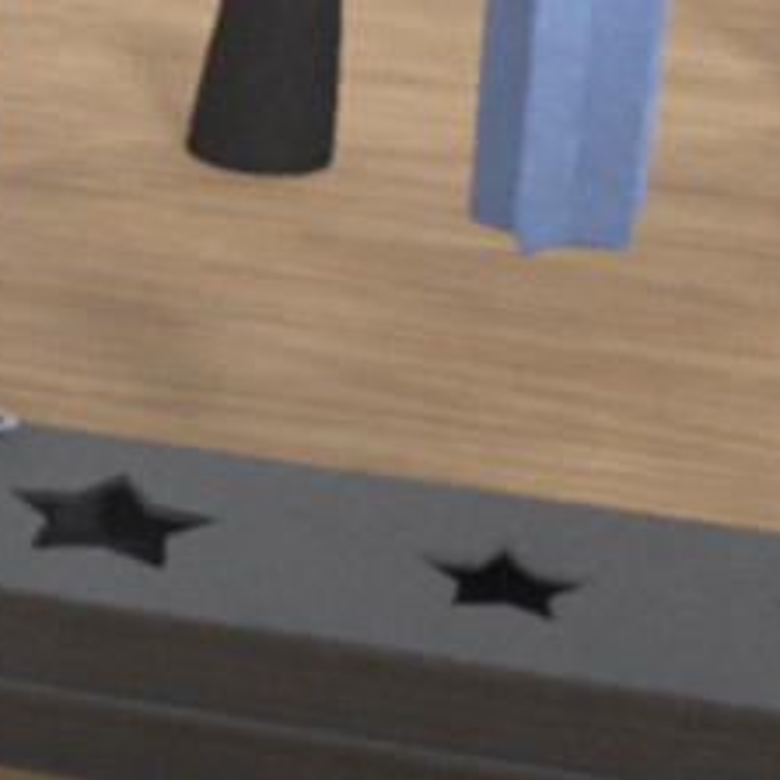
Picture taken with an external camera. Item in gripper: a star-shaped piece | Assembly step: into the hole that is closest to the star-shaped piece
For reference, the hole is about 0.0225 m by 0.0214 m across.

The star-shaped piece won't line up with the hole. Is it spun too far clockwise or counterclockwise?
It's spun 10° too far counterclockwise.

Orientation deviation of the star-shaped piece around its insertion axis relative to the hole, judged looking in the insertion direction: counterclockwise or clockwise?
counterclockwise

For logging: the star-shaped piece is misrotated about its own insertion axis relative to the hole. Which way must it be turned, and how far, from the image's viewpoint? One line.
clockwise 10 degrees

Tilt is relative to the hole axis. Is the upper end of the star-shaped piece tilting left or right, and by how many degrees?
Left, 7 degrees

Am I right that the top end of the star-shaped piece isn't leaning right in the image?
Yes

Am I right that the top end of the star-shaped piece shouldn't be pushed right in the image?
No

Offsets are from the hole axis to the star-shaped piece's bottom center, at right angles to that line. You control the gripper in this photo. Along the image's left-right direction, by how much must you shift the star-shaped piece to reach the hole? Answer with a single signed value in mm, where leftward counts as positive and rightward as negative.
-3.1 mm

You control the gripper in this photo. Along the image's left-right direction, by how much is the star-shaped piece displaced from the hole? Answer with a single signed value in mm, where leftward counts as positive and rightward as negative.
+3.1 mm

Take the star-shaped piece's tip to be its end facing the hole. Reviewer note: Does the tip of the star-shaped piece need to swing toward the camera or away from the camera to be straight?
The tip needs to swing 3° toward the camera.

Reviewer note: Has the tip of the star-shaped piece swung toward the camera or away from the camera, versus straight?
The tip has swung 3° away from the camera.
